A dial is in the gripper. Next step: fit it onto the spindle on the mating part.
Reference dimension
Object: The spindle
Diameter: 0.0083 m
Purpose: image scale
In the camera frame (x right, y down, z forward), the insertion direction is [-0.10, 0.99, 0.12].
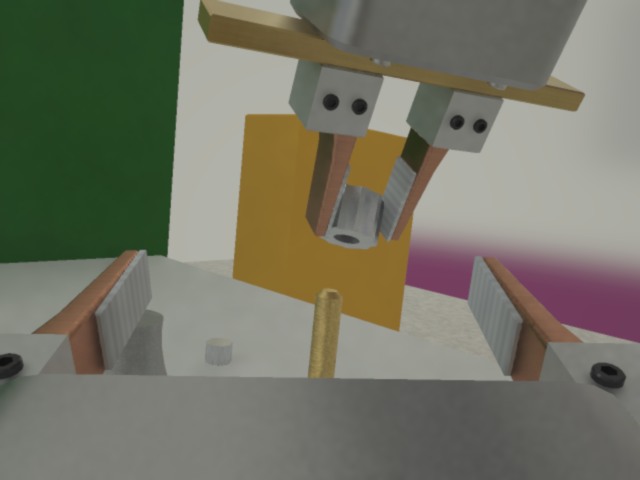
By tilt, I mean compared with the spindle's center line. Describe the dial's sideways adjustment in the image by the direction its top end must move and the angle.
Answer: Left, 5°
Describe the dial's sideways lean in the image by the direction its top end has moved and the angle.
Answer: Right, 5°
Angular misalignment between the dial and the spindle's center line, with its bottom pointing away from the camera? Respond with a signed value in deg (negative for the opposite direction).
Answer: -24
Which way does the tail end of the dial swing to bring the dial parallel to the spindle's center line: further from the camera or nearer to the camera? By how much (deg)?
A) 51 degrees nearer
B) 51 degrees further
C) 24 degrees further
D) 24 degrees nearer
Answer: D
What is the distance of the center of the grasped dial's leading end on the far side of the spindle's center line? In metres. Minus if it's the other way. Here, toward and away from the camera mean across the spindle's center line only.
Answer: 0.0097
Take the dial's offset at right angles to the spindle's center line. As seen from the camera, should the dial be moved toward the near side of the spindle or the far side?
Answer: near
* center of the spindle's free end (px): (329, 290)
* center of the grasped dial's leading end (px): (346, 239)
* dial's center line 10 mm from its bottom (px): (352, 210)
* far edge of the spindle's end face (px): (330, 288)
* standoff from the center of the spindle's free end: 0.0151 m
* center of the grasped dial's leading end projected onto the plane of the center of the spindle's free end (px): (341, 285)
